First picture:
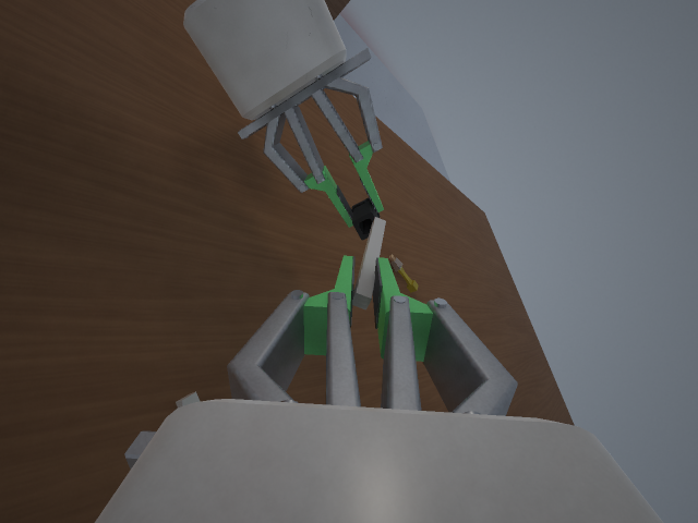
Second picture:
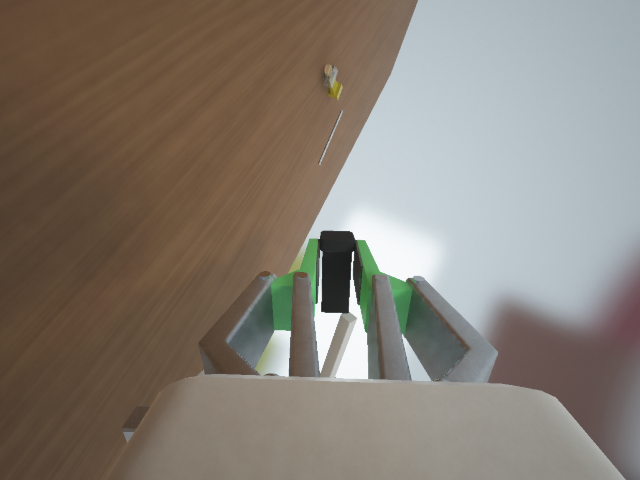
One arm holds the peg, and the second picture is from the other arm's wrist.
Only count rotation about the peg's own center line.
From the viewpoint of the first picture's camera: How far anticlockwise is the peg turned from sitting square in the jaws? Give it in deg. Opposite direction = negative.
-15.9
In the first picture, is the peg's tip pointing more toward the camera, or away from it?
Away
